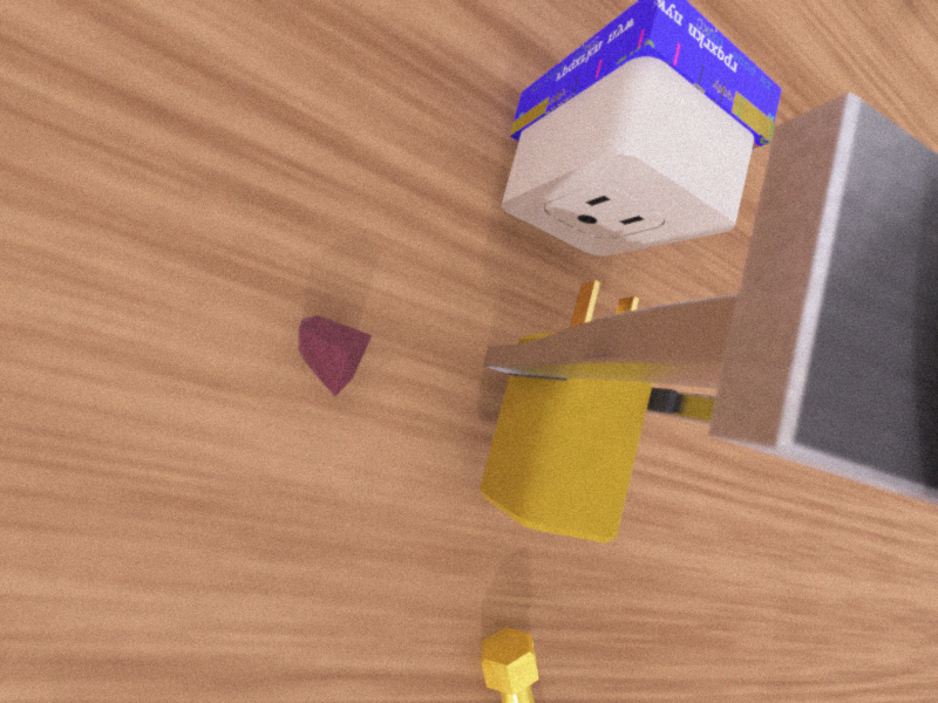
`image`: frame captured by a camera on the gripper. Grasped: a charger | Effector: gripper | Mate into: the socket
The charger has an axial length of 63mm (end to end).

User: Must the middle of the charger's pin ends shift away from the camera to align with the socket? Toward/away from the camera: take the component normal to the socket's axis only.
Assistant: no

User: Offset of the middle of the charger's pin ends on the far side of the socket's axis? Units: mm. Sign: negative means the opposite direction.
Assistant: +2.9

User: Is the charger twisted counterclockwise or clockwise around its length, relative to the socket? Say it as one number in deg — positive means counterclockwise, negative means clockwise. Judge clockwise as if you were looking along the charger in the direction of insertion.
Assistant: +7.3

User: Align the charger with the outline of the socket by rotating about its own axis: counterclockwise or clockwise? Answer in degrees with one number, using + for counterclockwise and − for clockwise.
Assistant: -7.3

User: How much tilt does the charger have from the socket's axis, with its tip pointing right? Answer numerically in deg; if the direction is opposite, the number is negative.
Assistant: 0.0

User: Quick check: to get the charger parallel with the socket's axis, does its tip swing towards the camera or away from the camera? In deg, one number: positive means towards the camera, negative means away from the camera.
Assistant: 0.0
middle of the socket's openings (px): (601, 215)
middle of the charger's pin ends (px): (598, 292)
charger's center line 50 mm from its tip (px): (554, 470)
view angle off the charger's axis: 73.9 degrees
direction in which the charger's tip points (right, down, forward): [0.26, -0.96, 0.10]
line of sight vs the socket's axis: 65.7 degrees
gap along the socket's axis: 20.8 mm
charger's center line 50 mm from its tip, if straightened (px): (554, 470)
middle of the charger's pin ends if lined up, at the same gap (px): (583, 285)
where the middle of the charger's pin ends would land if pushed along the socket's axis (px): (616, 222)
